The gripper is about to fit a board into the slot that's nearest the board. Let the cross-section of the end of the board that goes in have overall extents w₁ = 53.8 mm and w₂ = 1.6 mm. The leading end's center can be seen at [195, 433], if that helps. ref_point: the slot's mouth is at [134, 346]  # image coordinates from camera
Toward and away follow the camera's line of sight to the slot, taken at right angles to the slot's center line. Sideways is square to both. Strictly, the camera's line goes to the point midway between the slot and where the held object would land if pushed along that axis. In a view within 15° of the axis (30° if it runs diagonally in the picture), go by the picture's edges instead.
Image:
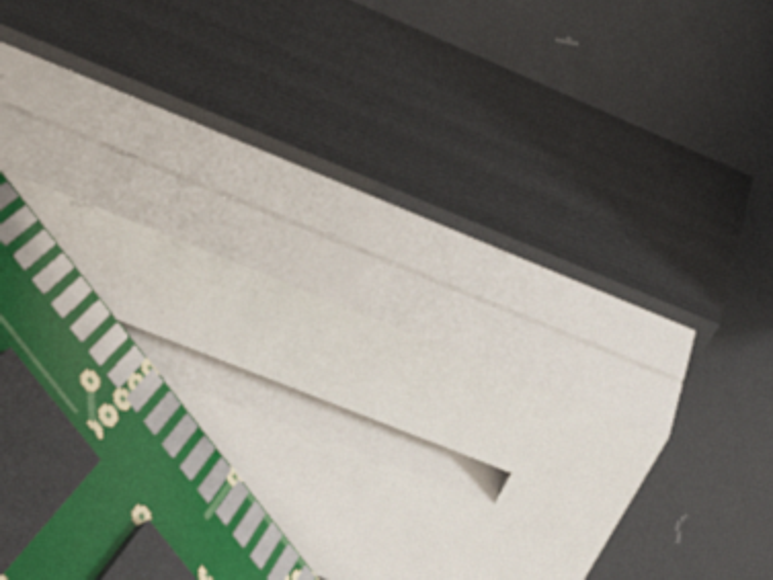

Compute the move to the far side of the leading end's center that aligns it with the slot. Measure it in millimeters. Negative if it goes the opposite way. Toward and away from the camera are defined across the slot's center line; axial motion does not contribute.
-0.5
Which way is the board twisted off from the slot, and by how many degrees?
Clockwise, 32.4°
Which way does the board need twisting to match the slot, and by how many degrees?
Counterclockwise, 32.4°
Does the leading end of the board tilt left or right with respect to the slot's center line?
right
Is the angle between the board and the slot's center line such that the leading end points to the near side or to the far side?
far side
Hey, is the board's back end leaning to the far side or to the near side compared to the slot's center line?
near side
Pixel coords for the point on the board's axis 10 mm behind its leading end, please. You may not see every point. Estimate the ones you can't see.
[121, 527]
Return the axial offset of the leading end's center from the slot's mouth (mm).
3.7 mm
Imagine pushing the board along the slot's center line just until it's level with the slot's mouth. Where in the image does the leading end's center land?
[219, 395]
